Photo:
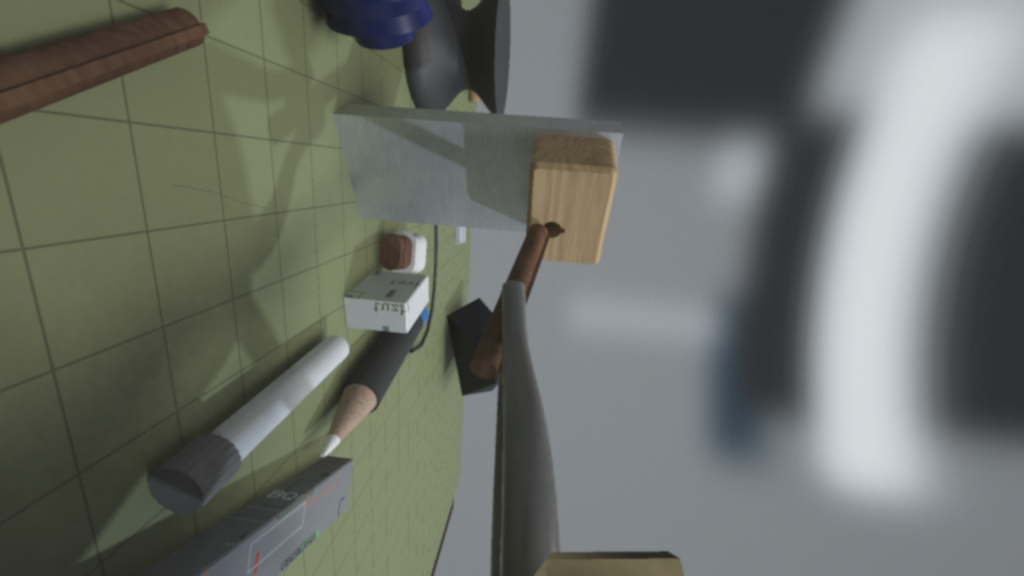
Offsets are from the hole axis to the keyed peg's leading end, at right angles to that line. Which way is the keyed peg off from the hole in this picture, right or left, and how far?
Left, 5 mm

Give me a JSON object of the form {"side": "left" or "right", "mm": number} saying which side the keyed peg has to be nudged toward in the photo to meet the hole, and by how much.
{"side": "right", "mm": 5}

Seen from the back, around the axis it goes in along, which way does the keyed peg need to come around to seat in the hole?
Counterclockwise

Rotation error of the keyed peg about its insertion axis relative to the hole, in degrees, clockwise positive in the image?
+9

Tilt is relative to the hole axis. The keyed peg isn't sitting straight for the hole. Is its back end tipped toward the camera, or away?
Toward

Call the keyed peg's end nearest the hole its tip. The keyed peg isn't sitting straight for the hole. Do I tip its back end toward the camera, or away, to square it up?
Away

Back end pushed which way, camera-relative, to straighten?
Away from the camera.

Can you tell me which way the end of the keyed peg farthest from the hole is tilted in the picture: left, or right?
Left

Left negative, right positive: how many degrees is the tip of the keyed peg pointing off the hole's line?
8°

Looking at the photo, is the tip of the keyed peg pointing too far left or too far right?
It's pointing too far right.
